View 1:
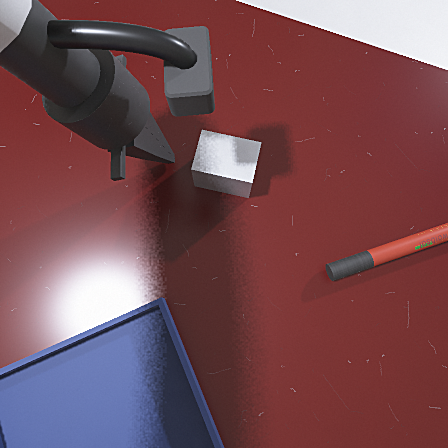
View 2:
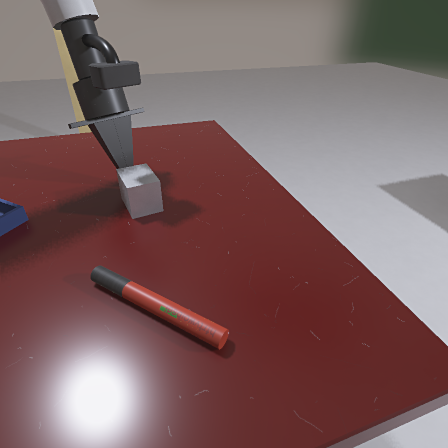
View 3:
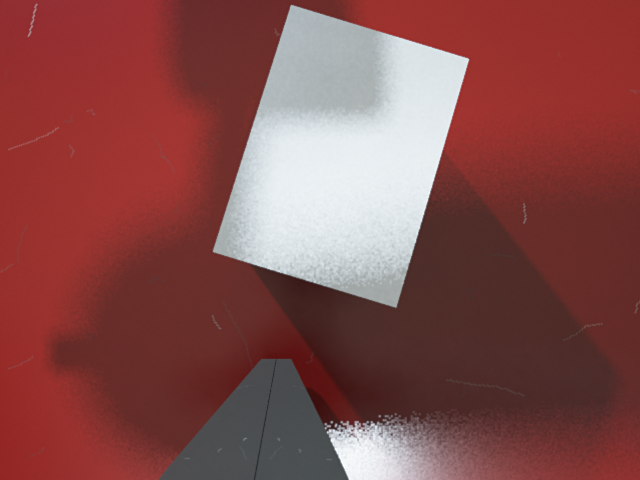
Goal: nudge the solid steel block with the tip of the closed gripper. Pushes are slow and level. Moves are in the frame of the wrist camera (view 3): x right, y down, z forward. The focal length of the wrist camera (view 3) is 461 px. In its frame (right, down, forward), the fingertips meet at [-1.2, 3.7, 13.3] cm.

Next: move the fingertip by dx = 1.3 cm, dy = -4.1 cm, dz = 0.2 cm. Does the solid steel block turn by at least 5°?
No.

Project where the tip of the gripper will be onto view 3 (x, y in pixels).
[320, 225]

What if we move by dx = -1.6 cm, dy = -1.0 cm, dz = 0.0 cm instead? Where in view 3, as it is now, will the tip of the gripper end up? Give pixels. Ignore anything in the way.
[222, 333]

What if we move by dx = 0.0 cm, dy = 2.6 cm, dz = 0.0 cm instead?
[276, 458]

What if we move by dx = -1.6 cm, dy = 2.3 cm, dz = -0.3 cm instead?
[218, 453]

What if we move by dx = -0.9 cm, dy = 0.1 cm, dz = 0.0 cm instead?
[246, 371]
